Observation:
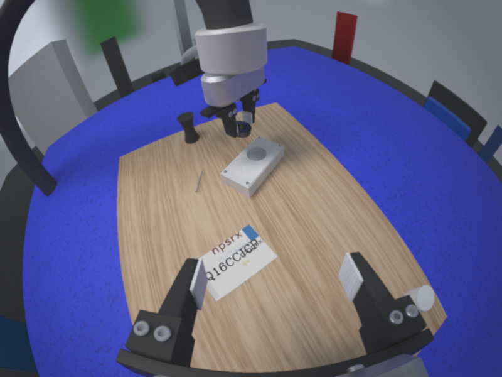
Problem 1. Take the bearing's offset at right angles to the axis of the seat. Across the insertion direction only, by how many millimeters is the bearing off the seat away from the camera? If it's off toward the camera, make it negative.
+15.5 mm
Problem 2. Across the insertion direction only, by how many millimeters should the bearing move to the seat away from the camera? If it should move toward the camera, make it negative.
-15.5 mm
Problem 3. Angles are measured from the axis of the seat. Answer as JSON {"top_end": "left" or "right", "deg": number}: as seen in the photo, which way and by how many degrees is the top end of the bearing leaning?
{"top_end": "right", "deg": 14.0}
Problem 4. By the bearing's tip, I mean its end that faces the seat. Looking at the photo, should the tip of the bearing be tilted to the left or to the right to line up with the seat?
To the right.
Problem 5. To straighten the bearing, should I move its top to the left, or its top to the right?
Top to the left
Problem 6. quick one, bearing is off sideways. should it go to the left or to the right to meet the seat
to the right
